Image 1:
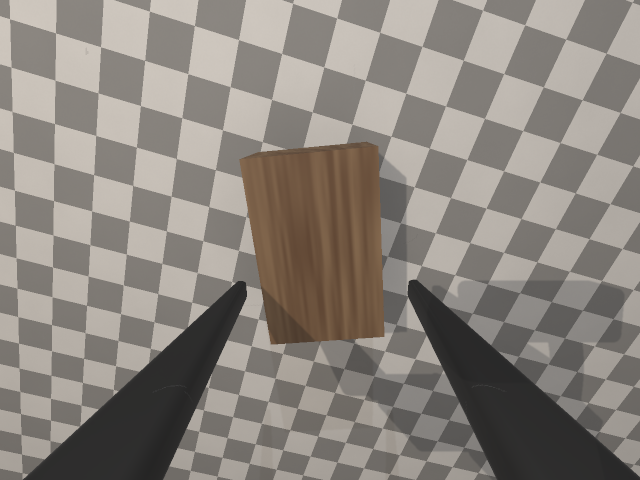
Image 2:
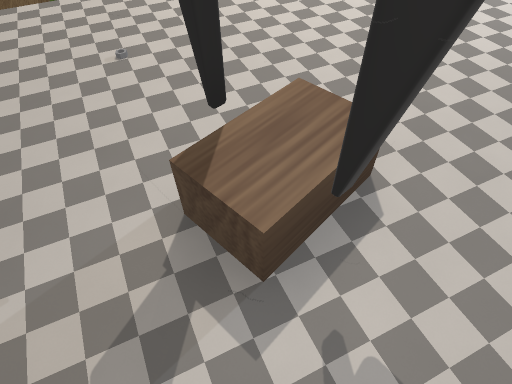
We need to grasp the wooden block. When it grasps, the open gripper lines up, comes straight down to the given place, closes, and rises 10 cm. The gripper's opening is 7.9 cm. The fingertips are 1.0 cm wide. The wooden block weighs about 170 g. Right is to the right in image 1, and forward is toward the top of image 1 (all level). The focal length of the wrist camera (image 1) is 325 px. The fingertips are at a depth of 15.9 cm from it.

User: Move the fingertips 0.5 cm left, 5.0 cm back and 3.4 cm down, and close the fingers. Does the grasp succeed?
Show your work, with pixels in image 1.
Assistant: Open fingertips: (256, 333) and (379, 332)
Their height above the table: 1.8 cm
Way in: clear.
Between the pads: nothing. They close 0.6 cm to the side of it.
Answer: No

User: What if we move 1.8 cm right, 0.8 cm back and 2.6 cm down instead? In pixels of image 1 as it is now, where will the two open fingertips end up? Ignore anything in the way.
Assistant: (289, 279) and (427, 278)

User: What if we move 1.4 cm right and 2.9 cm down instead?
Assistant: (282, 264) and (420, 263)
